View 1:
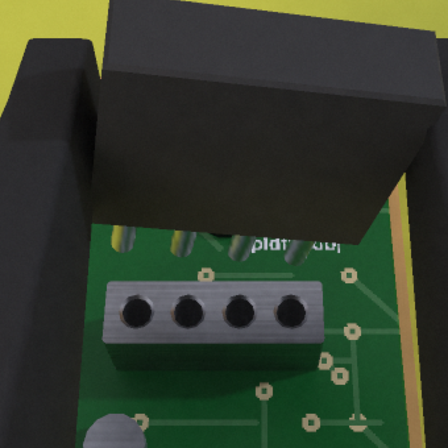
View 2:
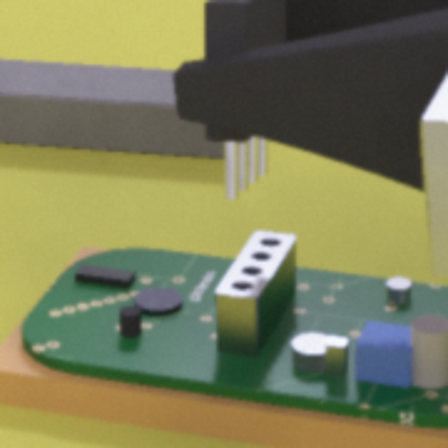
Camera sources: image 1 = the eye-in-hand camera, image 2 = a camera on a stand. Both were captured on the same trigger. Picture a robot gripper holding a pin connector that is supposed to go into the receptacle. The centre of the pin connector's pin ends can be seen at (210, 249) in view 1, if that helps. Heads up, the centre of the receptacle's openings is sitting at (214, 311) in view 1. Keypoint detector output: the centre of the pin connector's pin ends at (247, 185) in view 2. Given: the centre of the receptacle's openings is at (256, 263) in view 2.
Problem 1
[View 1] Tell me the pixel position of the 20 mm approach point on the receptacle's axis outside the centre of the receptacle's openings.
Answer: (205, 227)

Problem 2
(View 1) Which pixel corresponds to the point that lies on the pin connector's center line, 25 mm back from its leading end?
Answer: (267, 82)

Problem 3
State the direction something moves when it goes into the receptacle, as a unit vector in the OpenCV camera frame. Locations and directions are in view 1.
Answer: [0.00, 0.52, 0.86]

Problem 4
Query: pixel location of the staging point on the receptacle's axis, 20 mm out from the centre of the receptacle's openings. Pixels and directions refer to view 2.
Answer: (255, 139)

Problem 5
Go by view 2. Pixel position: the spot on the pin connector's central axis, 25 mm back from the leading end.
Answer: (246, 17)

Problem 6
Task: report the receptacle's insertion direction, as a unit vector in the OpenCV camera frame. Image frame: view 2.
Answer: [0.04, 0.94, 0.35]

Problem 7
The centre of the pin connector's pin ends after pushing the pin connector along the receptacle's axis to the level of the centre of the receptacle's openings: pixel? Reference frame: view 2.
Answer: (248, 262)

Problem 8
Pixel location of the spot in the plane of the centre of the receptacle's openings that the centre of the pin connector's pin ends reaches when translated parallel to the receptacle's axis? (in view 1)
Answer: (214, 298)

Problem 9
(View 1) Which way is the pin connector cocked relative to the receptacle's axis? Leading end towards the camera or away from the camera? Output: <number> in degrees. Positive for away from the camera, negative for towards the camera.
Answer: -2

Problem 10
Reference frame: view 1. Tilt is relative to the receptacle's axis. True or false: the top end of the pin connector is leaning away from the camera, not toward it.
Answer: True

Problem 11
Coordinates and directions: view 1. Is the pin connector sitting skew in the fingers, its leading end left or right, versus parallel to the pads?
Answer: left

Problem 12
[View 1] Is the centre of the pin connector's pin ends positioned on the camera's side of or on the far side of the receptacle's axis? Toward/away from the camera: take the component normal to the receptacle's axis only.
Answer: far side

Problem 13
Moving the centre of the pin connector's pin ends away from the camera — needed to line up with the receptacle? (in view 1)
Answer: no

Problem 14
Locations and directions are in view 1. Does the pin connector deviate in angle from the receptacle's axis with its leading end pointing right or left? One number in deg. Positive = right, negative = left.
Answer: -11

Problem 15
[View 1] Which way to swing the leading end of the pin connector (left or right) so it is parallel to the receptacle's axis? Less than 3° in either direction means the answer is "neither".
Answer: right

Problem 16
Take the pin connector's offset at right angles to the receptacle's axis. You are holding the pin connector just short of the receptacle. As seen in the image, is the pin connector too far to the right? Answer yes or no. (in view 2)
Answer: No
